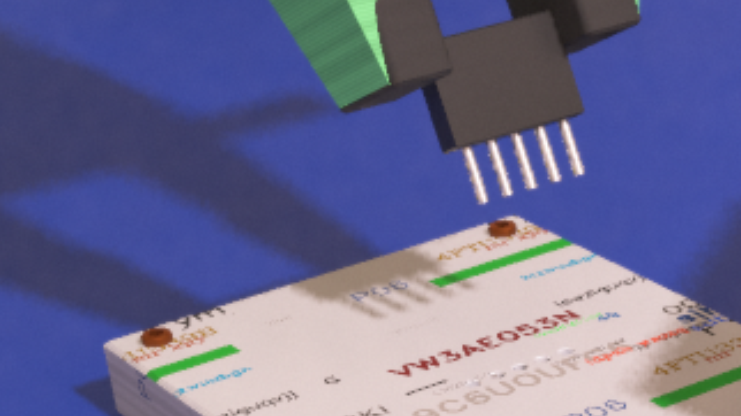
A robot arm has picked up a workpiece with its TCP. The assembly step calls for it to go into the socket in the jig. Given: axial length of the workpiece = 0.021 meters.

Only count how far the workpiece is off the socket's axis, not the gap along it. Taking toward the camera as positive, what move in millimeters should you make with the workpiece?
3 mm
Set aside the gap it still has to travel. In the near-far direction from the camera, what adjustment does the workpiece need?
Move it nearer the camera.
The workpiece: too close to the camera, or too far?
Too far
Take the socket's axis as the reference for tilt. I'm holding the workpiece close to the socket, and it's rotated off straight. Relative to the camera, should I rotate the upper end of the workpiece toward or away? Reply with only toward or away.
toward
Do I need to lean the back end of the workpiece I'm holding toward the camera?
Yes.
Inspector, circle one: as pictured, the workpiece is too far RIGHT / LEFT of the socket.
Right
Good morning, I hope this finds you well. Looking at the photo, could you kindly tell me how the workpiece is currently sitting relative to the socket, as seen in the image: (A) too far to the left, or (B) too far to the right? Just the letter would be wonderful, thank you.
B
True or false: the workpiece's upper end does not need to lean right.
false
